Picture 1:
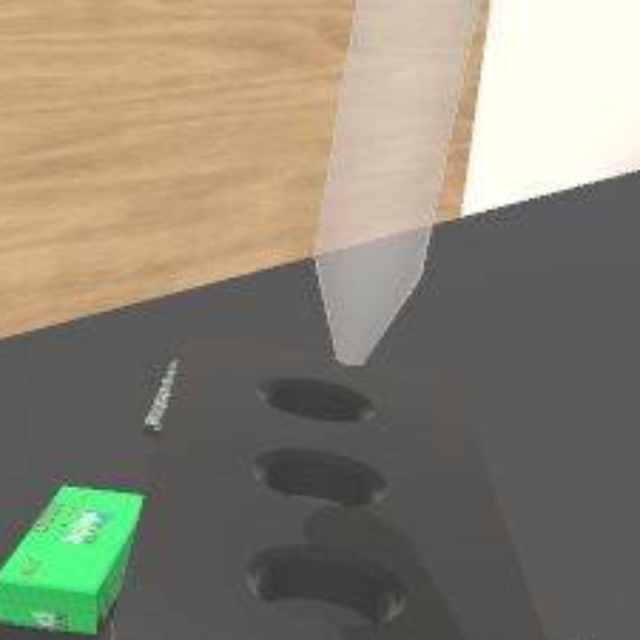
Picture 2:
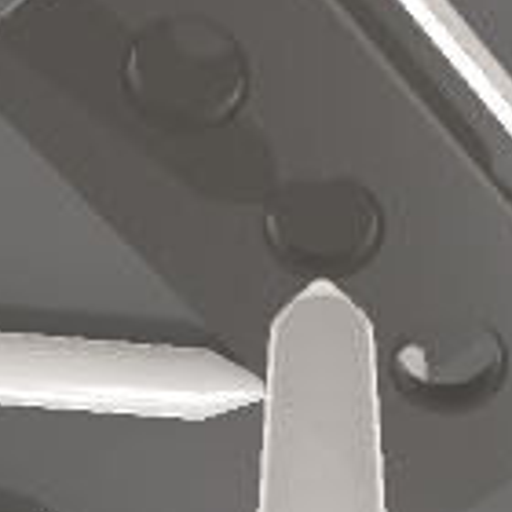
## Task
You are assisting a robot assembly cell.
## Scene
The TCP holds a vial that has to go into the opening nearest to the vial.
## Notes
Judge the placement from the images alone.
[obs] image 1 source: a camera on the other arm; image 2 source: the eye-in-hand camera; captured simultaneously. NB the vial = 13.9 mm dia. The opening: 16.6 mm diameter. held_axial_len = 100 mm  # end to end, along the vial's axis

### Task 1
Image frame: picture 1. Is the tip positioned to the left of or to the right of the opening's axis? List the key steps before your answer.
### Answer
Tip at (349, 361), opening at (320, 476)
Gap along the axis ≈ 16.0 mm
Pushed straight in, it lands at (328, 473)
Its miss has a component of 7.3 px to the right
Scale that way ≈ 7.2 px/mm
Offset = 7.3 / 7.2 = 1.0 mm
=> right
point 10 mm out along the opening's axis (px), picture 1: (333, 407)
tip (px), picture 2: (321, 290)
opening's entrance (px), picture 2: (322, 226)
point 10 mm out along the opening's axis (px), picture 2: (321, 257)
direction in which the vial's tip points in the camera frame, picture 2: [0.00, -0.40, 0.92]
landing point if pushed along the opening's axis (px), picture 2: (323, 237)
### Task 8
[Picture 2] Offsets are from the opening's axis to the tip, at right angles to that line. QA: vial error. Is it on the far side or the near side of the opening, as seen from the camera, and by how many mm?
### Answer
Far side, 1.9 mm
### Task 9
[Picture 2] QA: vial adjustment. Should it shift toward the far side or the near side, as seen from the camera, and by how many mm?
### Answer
Near side, 1.9 mm
